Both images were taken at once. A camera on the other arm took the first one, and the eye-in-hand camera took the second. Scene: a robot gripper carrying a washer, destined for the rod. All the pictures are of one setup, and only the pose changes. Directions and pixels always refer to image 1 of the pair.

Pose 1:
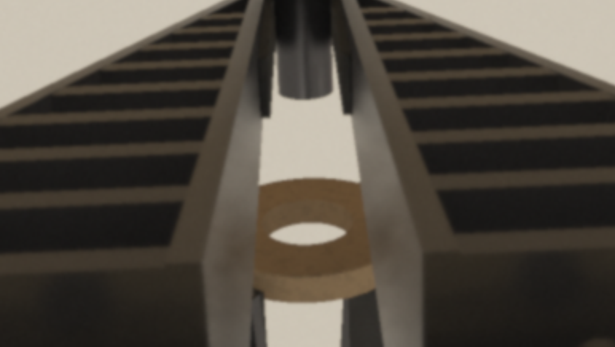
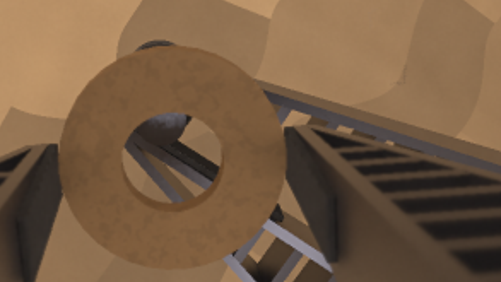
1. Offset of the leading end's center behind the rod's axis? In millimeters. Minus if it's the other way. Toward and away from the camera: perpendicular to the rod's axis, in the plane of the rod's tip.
-1.8

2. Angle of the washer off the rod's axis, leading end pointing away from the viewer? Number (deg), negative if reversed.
0
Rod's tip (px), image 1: [305, 90]
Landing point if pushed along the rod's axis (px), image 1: [302, 93]
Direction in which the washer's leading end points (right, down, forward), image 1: [-0.03, -0.97, -0.25]

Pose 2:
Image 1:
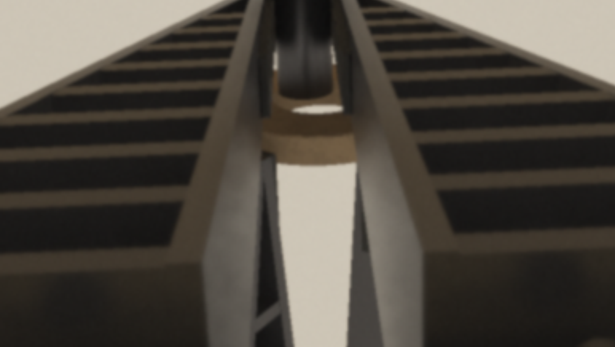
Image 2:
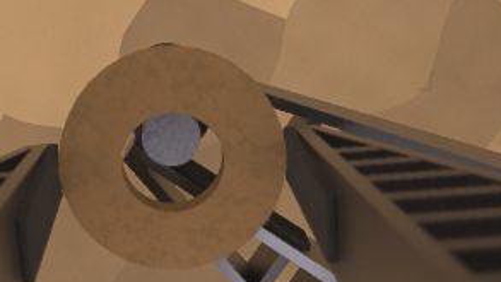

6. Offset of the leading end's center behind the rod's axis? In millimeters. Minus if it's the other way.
-1.9

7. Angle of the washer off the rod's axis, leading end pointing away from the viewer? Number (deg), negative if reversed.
0
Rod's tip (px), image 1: [305, 90]
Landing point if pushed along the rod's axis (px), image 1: [319, 93]
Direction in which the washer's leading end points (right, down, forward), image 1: [-0.04, -0.97, -0.25]

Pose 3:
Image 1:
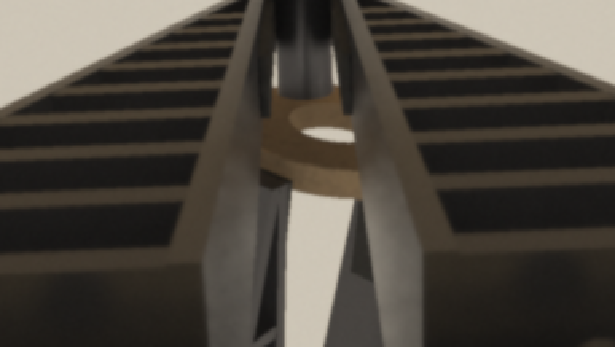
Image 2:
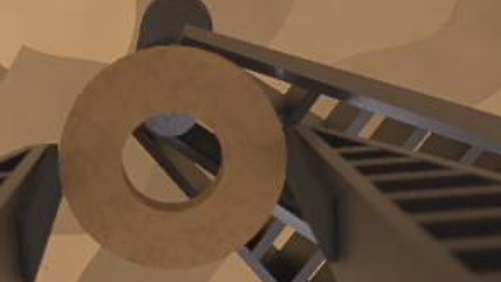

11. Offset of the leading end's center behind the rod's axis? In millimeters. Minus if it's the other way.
-4.4

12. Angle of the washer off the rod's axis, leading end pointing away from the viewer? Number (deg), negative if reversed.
-2
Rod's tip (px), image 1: [305, 90]
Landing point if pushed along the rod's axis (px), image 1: [336, 97]
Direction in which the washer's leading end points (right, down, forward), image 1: [0.10, -0.96, -0.28]

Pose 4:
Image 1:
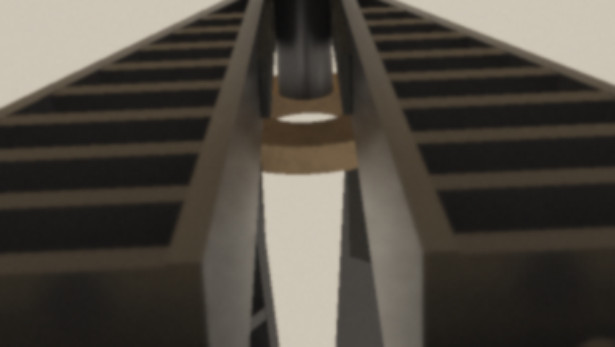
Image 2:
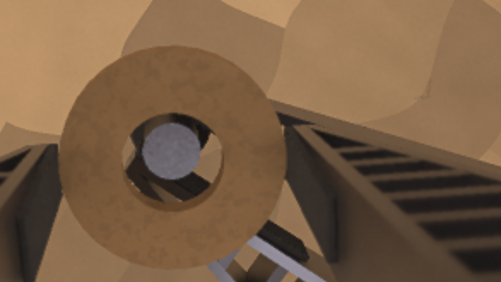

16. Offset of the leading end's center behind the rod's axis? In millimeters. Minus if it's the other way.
0.0

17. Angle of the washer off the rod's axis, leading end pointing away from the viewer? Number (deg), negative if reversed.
0
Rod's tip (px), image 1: [305, 90]
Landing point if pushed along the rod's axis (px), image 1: [305, 90]
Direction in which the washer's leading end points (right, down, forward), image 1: [-0.04, -0.97, -0.25]
